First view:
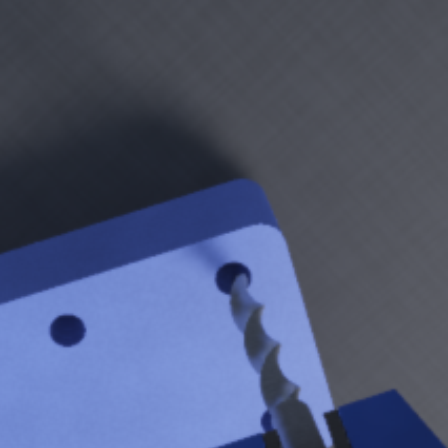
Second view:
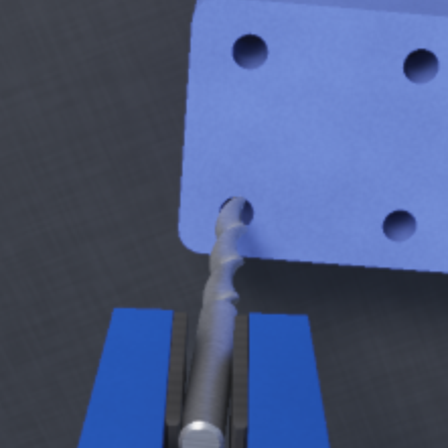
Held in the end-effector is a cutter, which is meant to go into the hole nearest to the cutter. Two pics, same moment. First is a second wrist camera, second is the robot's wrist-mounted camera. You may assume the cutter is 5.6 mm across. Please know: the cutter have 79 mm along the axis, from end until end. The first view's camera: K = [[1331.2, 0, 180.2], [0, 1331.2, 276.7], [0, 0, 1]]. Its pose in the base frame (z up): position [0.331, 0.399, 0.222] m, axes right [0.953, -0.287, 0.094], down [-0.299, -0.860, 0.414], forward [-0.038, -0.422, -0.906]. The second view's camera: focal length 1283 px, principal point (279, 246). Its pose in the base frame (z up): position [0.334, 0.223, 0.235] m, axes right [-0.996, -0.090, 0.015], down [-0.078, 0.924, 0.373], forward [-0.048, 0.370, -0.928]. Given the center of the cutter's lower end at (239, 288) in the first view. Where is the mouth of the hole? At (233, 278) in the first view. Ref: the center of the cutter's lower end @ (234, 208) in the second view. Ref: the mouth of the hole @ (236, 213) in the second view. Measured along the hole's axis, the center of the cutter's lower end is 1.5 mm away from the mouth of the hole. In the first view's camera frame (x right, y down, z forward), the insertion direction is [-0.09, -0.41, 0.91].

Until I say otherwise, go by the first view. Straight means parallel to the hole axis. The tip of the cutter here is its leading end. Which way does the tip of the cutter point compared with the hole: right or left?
Left

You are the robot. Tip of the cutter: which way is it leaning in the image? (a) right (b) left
b

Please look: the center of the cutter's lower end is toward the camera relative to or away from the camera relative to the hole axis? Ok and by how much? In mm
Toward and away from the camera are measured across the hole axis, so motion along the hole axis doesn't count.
Away, 1 mm

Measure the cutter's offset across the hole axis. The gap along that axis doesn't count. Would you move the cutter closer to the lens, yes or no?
Yes
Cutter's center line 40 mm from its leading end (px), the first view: (285, 403)
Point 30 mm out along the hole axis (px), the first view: (259, 363)
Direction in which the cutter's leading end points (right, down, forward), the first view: [-0.12, -0.39, 0.91]
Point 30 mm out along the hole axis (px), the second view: (233, 280)
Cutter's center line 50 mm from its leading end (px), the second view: (216, 335)
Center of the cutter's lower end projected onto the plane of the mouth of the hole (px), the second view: (234, 205)
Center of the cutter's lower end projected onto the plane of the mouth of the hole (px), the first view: (238, 284)
